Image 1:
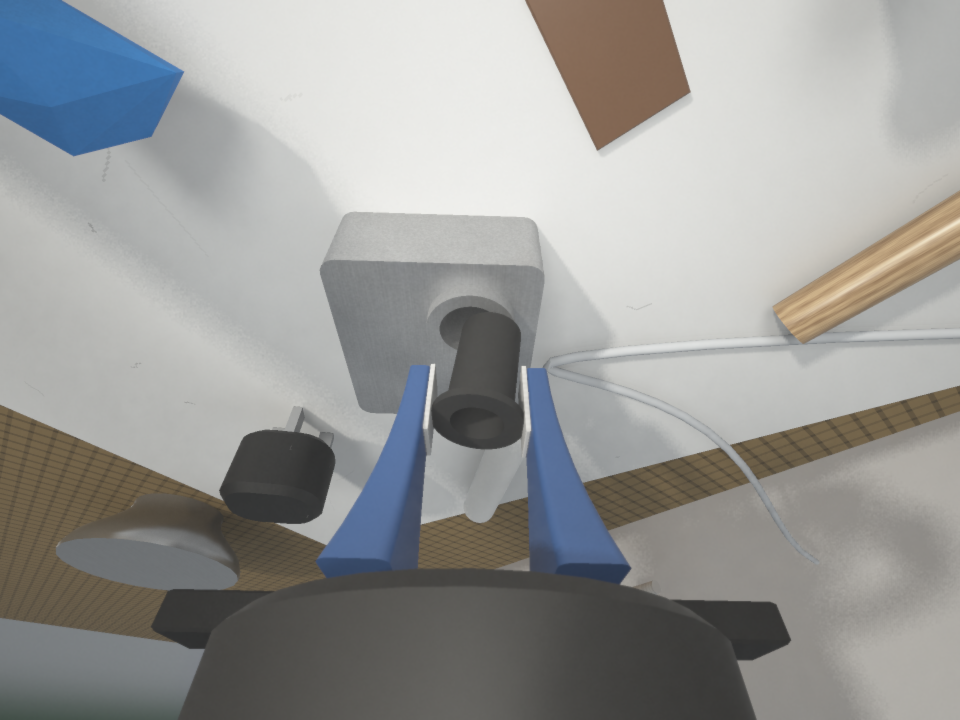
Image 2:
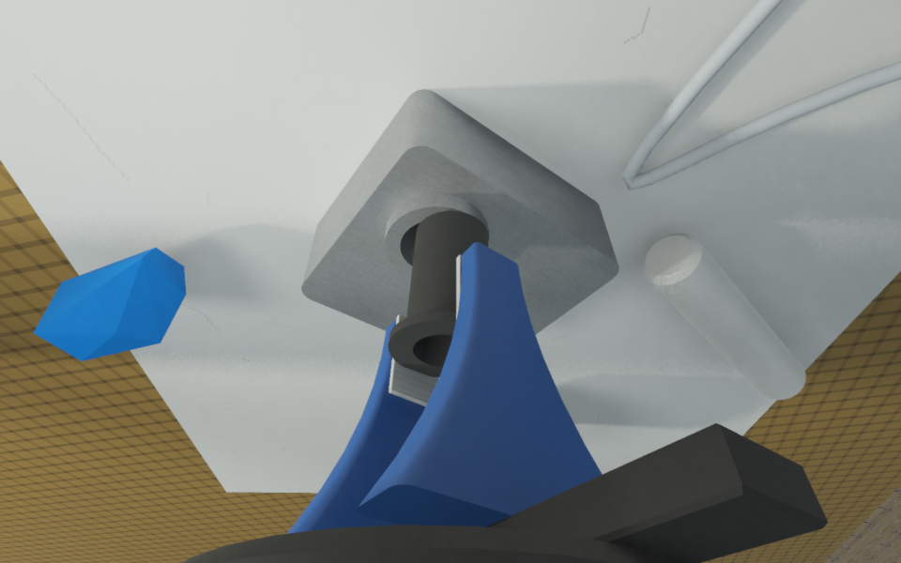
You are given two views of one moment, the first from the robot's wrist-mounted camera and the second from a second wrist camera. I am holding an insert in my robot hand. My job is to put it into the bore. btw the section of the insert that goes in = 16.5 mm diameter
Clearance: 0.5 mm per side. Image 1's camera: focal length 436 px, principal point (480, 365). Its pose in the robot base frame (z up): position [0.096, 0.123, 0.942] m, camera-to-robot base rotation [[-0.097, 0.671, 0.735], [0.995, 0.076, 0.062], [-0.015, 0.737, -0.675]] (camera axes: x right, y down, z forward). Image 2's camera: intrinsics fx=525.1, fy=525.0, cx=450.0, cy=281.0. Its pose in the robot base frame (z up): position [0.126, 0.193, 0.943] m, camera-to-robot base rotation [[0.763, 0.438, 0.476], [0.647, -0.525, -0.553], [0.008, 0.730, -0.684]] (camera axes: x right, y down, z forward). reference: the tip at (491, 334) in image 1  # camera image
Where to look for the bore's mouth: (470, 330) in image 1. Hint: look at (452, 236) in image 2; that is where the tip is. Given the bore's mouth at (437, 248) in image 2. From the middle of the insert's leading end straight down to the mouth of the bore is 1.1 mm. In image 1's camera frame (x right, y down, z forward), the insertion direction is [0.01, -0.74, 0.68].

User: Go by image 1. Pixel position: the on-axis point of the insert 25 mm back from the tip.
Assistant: (479, 407)
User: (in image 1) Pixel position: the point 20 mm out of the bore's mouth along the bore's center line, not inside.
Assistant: (468, 386)
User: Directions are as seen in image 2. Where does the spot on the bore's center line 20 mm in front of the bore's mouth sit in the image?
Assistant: (436, 313)
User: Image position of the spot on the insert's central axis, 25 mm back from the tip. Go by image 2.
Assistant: (446, 330)
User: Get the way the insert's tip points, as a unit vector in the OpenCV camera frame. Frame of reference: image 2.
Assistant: [0.05, -0.80, 0.60]
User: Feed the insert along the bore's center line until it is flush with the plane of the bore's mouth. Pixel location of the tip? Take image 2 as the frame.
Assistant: (452, 233)
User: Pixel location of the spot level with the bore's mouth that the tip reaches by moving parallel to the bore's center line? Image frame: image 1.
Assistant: (491, 331)
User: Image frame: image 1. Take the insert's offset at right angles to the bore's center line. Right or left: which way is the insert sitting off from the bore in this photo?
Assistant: right
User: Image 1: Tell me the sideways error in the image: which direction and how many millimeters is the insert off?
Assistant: Right, 5.8 mm
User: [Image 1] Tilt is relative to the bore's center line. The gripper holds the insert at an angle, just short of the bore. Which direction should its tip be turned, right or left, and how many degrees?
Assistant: Left, 6.6 degrees
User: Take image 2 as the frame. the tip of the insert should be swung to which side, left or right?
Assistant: left
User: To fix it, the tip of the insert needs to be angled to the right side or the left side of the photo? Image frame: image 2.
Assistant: It needs to be angled to the left side.
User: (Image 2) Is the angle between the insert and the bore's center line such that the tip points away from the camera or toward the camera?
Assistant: Toward
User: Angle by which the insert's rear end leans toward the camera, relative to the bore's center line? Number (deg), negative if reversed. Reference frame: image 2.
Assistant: -5.9
